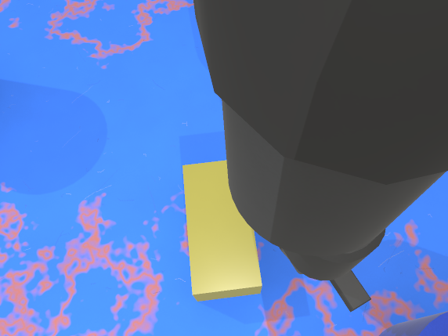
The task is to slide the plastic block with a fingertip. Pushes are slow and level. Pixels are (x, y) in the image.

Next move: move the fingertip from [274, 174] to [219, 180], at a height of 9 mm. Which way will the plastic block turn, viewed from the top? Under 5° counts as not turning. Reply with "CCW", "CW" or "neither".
CCW
